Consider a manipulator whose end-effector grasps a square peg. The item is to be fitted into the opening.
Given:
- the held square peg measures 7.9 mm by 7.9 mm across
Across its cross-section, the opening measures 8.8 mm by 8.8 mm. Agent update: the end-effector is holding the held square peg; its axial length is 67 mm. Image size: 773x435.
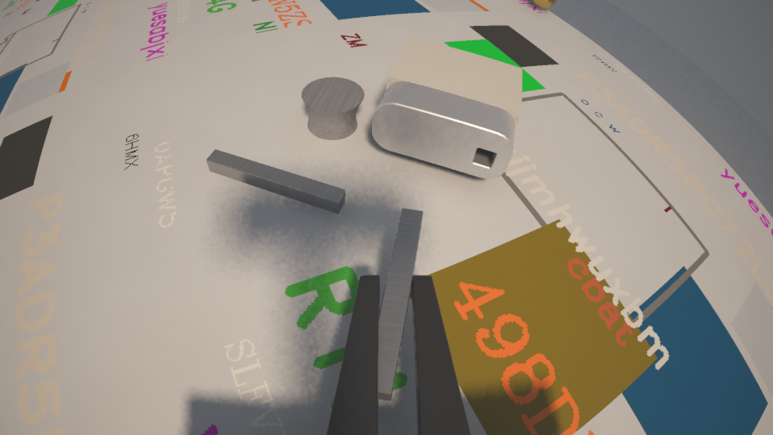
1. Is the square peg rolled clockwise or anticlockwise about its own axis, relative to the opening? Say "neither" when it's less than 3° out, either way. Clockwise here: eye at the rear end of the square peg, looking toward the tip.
anticlockwise
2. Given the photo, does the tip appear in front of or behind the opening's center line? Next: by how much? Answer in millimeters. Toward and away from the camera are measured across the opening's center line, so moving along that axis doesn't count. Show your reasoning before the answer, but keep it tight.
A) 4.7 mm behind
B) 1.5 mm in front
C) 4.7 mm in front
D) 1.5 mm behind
Tip at (412, 216), opening at (484, 158)
Gap along the axis ≈ 40.0 mm
Pushed straight in, it lands at (434, 148)
Its miss has a component of 2.6 px away from the viewer
Scale that way ≈ 1.75 px/mm
Offset = 2.6 / 1.75 = 1.5 mm
Final answer: D
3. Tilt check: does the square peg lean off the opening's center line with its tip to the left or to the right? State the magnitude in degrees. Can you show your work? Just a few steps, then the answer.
Tip at (412, 216)
50 mm back along its center line: (388, 341)
If it were straight, that would be at (369, 340)
The difference has a component of 18.3 px to the right
At about 3.38 px/mm, that's 18.3 / 3.38 = 5.4 mm
Its rear end leans asin(5.4 / 50) = 6° that way, so its tip points to the left
Final answer: 6° left
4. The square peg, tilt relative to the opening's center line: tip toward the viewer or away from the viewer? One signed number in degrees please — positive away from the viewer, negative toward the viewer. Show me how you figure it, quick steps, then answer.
Tip at (412, 216)
50 mm back along its center line: (388, 341)
If it were straight, that would be at (369, 340)
The difference has a component of 2.8 px toward the viewer
At about 1.14 px/mm, that's 2.8 / 1.14 = 2.5 mm
Its rear end leans asin(2.5 / 50) = 3° that way, so its tip points away from the viewer
Final answer: 3
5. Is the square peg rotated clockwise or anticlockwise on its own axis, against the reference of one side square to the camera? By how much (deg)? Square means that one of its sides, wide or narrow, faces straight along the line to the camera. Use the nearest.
3° anticlockwise
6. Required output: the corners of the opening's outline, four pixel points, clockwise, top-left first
(477, 147), (497, 154), (491, 168), (472, 162)
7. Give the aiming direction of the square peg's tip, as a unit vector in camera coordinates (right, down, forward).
[0.18, -0.73, 0.66]
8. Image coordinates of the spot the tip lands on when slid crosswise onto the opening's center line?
(471, 229)
